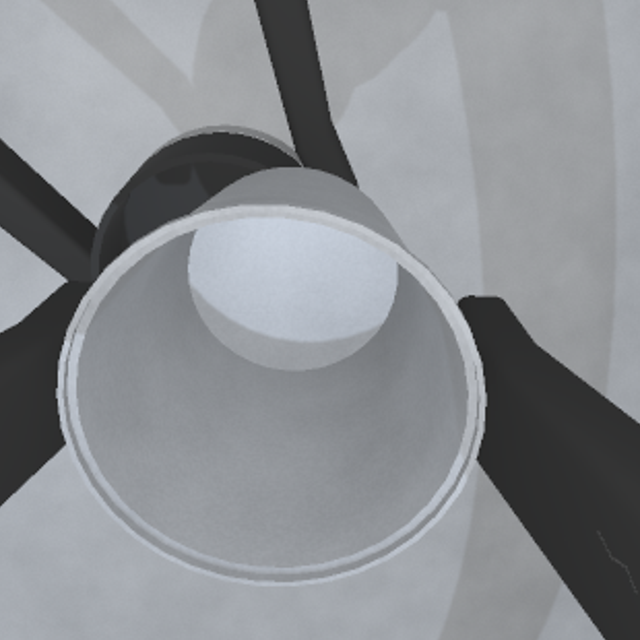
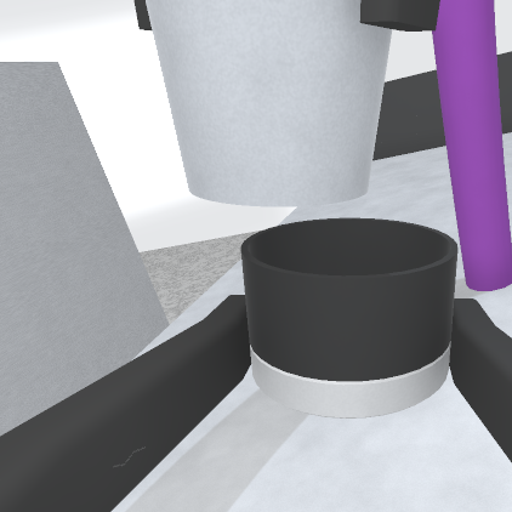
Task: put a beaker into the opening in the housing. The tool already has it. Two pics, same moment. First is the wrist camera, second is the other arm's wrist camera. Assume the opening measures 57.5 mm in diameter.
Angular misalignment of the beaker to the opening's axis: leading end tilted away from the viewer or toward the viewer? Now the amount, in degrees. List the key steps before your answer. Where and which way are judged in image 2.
If it were straight, the beaker would be seen about 80° from end-on
It's seen about 79° from end-on
Its back end leans 80 - 79 = 1° toward the viewer, so its leading end points away from the viewer
Answer: Away, 1°
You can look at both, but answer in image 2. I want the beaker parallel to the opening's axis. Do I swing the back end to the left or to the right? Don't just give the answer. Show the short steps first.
Leading end at (280, 186)
30 mm back along its center line: (276, 71)
If it were straight, that would be at (273, 71)
The difference has a component of 3.1 px to the right
At about 3.84 px/mm, that's 3.1 / 3.84 = 0.8 mm
Its back end leans asin(0.8 / 30) = 2° that way, so its leading end points to the left
Answer: Left
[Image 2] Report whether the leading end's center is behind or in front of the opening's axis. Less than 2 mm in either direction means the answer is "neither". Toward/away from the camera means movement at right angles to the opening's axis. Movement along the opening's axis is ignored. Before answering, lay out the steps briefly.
Image 2: leading end at (280, 186), opening at (349, 242)
Image 1: leading end at (292, 274), opening at (214, 275)
Let g be the gap along the axis, d the offset away from image 2's camera, and s the offset to the right in image 2
s ≈ -19.3 mm
In image 2 it looks 15.9 mm out along the axis: 0.96 g + 0.27 d + 0.02 s = 15.9
In image 1 it looks 17.1 mm across the axis (right is positive): 0.82 d - 0.57 s = 17.1
Solving: g = 14.9 mm, d = 7.4 mm
Answer: Behind
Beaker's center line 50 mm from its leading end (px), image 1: (277, 367)
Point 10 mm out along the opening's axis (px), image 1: (209, 289)
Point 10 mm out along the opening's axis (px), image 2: (349, 207)
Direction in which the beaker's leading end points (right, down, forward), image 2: [-0.03, 0.91, 0.40]
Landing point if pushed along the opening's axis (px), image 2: (283, 237)
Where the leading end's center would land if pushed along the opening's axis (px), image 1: (293, 254)
